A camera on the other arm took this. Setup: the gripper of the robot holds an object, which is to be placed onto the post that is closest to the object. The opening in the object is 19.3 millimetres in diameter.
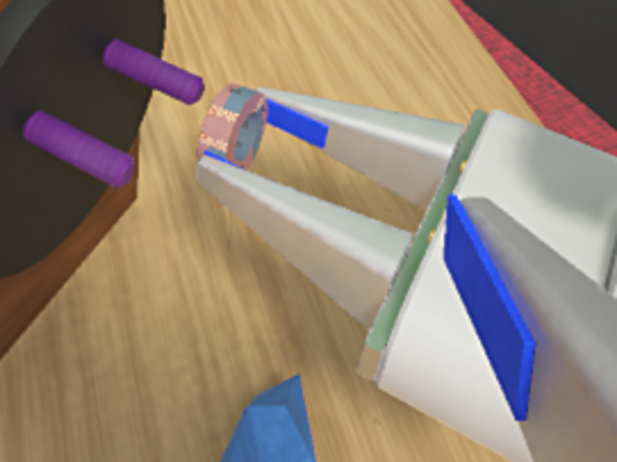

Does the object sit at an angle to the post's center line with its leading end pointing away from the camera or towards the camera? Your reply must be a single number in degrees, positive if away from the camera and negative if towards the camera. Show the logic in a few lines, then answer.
If it were straight, the object would be seen about 73° from end-on
It's seen about 69° from end-on
Its rear end leans 73 - 69 = 4° towards the camera, so its leading end points away from the camera
Answer: 4
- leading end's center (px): [219, 126]
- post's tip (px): [199, 93]
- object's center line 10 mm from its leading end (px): [243, 135]
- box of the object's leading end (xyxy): [196, 82, 241, 171]
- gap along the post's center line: 9.6 mm
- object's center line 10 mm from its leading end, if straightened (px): [243, 137]
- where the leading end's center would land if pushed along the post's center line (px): [197, 116]
